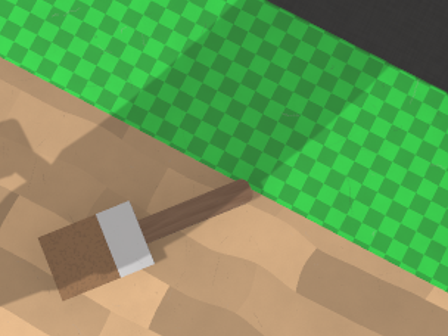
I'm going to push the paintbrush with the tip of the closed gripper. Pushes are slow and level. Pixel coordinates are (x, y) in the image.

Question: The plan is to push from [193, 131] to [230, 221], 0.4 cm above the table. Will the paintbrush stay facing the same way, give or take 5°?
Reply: No
